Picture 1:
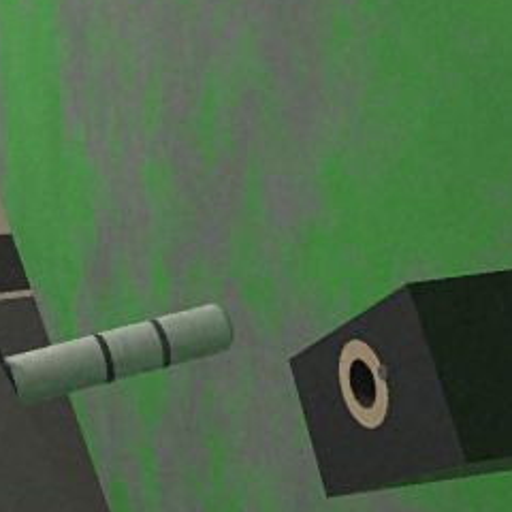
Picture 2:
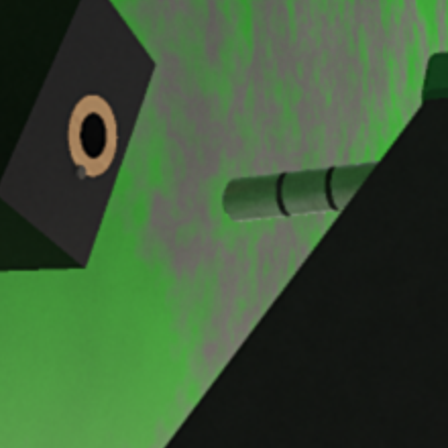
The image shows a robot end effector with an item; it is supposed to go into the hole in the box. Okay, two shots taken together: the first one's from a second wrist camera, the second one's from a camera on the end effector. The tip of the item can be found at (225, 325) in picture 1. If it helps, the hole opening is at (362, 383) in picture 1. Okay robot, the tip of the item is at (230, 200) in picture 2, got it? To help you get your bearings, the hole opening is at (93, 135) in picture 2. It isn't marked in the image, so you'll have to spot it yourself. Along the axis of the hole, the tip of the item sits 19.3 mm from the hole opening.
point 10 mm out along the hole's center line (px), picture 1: (291, 393)
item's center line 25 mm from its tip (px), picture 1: (41, 374)
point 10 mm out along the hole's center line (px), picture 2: (157, 131)
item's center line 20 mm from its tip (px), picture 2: (356, 186)
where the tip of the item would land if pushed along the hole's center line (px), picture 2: (108, 206)
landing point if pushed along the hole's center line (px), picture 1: (367, 306)
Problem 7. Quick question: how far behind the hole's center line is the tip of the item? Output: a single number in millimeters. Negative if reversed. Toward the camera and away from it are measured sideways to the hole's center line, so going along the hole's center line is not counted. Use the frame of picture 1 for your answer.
-5.1
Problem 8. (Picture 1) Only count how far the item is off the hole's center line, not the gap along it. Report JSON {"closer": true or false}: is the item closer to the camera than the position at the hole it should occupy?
{"closer": true}
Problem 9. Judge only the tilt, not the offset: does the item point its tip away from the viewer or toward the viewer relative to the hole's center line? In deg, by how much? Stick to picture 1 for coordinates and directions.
away, 1°
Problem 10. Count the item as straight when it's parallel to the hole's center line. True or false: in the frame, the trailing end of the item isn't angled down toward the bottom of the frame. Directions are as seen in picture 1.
False
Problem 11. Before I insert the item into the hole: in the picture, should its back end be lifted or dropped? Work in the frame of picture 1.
Lifted
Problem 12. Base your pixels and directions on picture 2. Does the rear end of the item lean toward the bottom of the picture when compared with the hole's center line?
no
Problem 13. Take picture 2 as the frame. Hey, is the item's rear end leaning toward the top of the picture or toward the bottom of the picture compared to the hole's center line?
up
